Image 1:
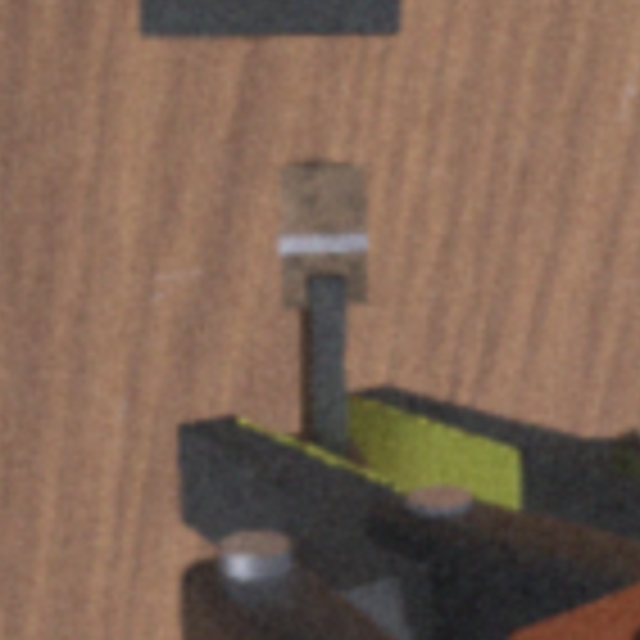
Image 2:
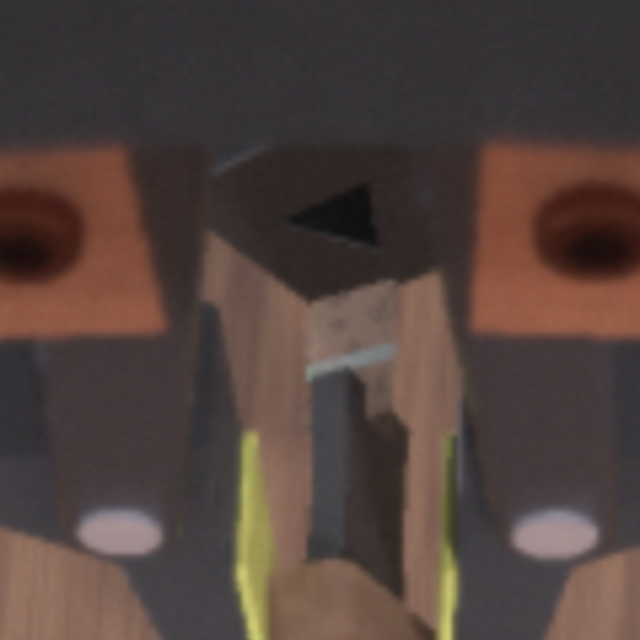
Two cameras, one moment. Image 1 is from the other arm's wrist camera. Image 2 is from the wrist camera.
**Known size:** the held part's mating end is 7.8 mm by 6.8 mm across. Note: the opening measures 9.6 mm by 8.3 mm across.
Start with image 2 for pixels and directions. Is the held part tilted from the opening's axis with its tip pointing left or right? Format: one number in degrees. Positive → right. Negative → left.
0.0
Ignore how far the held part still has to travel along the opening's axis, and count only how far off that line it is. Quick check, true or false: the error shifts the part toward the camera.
True
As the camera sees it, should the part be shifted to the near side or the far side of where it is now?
the far side
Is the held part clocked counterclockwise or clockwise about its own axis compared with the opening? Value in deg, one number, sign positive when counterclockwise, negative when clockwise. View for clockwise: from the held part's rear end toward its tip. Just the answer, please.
-8.4
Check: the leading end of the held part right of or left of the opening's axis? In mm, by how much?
Right, 2 mm
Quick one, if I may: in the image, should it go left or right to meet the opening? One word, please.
left
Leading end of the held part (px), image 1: (318, 163)
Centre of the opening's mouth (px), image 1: (274, 36)
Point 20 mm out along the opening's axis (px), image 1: (278, 254)
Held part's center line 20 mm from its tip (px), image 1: (322, 377)
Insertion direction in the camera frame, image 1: [-0.01, -1.00, -0.02]
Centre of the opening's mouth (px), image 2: (341, 219)
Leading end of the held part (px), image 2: (365, 304)
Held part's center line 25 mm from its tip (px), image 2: (357, 576)
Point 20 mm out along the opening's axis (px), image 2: (333, 411)
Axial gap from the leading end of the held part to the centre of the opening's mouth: 11 mm
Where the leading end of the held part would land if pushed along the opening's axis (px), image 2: (369, 196)
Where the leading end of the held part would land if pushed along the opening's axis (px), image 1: (317, 36)
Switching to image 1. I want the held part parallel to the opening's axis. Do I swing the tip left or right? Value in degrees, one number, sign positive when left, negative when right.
0.0
